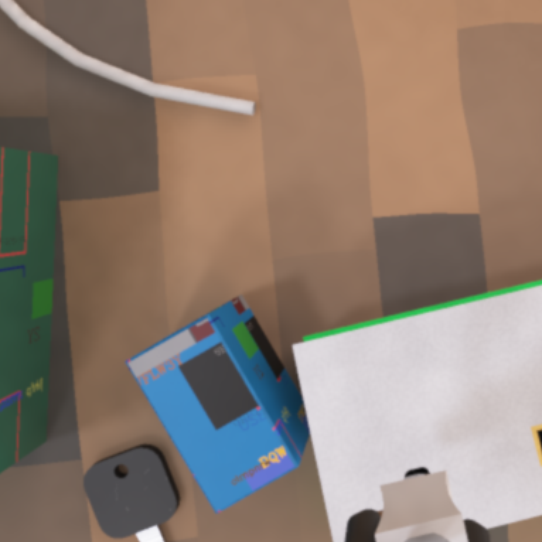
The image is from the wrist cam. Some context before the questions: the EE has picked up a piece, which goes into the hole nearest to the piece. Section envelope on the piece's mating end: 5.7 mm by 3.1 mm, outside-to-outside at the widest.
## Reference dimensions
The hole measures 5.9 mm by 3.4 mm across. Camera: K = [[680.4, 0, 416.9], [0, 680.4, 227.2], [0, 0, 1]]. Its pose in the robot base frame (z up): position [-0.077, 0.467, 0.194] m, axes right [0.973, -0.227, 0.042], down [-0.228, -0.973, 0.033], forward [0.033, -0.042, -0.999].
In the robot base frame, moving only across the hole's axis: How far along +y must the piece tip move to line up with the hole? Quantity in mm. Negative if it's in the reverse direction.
-2.7
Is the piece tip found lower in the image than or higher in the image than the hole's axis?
higher
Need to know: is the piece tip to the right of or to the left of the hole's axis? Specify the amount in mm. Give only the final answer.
left, 0.5 mm
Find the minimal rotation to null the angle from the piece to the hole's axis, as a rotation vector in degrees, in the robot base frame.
[0, -2, 0]
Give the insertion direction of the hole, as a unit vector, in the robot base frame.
[0.00, -0.18, -0.98]
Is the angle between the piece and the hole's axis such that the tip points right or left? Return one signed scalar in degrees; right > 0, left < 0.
-2
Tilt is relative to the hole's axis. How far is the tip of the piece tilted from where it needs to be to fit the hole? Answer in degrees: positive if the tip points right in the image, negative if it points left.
-2°
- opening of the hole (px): (417, 476)
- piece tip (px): (415, 482)
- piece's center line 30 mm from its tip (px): (419, 523)
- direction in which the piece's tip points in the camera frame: [-0.03, 0.15, 0.99]
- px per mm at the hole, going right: 4.2
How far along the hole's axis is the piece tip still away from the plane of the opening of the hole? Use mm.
Can't tell exactly from nearly end-on: about 4 to 22 mm. A side view would help.
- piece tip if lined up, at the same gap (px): (417, 495)
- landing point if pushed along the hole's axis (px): (415, 464)
